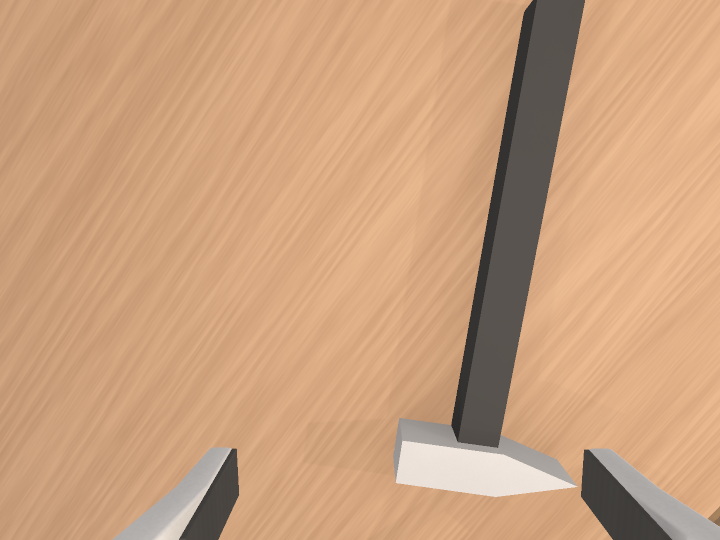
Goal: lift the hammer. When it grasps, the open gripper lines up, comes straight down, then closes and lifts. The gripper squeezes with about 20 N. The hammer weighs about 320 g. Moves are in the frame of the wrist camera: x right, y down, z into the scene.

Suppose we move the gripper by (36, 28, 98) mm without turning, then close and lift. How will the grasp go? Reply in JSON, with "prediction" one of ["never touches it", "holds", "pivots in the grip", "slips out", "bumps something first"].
{"prediction": "holds"}
